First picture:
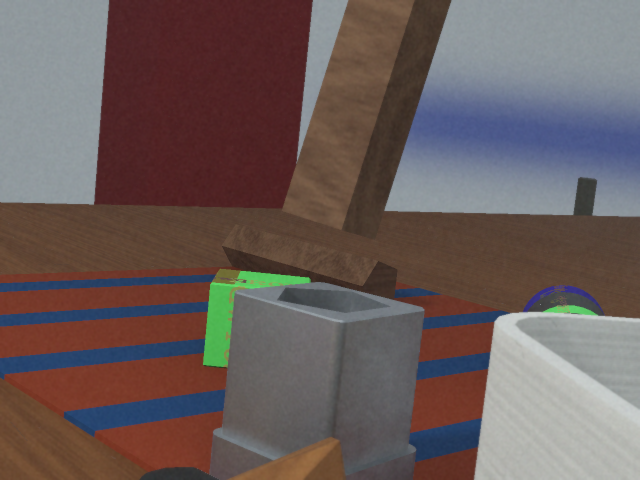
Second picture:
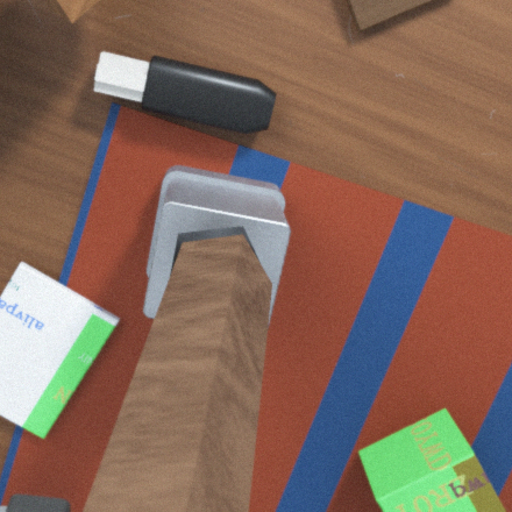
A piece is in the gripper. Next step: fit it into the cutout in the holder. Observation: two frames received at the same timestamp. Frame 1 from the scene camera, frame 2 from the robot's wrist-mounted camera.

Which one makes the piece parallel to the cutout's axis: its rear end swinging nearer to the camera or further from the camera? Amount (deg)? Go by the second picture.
10° nearer
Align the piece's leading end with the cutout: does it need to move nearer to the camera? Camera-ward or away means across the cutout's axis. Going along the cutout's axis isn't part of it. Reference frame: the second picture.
no
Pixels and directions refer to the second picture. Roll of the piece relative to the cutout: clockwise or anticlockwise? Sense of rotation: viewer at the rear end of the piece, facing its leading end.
anticlockwise
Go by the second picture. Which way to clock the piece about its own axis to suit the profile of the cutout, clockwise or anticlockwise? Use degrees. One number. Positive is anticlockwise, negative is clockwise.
-4
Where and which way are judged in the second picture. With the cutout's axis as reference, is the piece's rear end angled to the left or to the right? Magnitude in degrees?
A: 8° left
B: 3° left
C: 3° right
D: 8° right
A
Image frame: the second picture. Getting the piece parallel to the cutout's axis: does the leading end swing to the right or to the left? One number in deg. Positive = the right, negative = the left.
-8
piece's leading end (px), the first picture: [323, 223]
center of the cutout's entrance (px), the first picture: [330, 299]
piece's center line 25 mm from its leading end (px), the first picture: [356, 121]
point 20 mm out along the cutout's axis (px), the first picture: [339, 216]
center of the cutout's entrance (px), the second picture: [215, 272]
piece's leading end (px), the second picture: [221, 275]
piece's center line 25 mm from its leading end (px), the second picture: [207, 333]
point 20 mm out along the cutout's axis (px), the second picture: [216, 297]
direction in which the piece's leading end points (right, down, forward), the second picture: [0.14, -0.43, 0.89]
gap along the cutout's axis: 18.4 mm
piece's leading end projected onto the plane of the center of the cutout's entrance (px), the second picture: [220, 254]
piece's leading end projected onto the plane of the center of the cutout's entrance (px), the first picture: [315, 301]
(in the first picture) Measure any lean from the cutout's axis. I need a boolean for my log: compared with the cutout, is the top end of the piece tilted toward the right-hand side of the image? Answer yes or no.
yes
